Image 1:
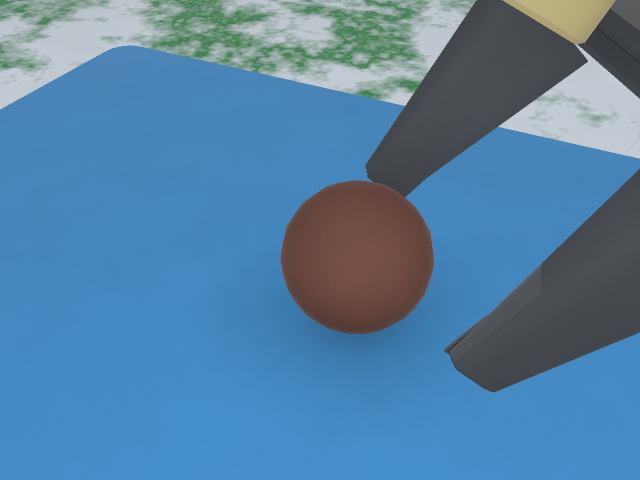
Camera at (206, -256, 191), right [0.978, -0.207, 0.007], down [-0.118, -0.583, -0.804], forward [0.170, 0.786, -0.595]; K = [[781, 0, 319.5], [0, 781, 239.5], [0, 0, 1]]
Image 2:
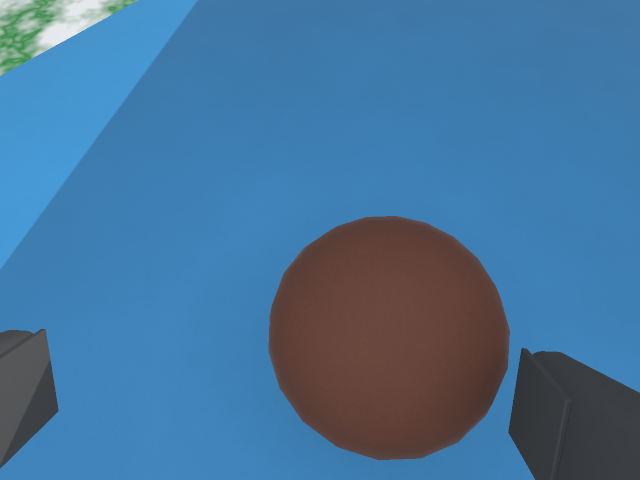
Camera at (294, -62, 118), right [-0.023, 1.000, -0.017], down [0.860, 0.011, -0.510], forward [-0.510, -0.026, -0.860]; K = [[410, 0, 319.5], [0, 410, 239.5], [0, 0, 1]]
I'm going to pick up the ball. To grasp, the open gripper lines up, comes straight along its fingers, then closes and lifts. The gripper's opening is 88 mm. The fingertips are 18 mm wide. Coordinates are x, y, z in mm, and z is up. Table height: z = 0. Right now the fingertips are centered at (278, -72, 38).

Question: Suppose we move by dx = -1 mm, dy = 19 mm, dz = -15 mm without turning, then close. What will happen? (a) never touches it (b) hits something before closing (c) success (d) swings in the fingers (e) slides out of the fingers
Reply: c
